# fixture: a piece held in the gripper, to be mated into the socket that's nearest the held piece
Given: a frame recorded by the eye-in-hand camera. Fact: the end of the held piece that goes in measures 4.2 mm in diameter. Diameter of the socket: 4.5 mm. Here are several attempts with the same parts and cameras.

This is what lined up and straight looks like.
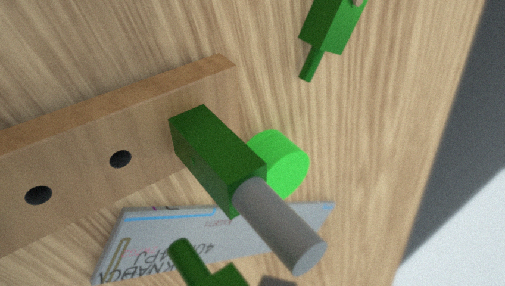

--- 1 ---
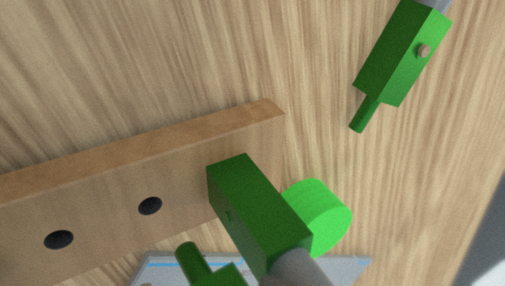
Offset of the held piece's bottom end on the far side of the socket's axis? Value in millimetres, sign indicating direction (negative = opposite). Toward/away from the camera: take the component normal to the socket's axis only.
1.4
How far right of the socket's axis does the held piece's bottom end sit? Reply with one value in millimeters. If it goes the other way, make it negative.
2.4
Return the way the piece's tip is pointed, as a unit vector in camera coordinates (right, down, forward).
[-0.52, -0.48, 0.71]

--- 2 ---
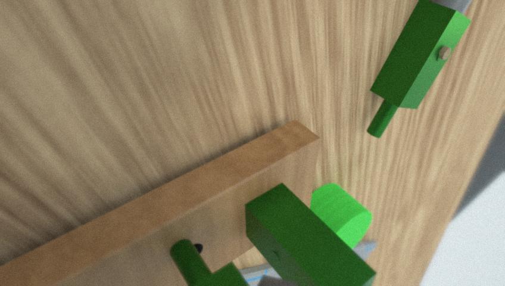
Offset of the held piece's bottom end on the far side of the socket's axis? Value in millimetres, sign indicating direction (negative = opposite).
-4.2
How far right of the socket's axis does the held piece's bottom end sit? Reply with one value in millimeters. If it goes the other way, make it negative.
-1.1
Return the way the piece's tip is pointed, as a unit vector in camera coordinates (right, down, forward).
[-0.56, -0.52, 0.64]
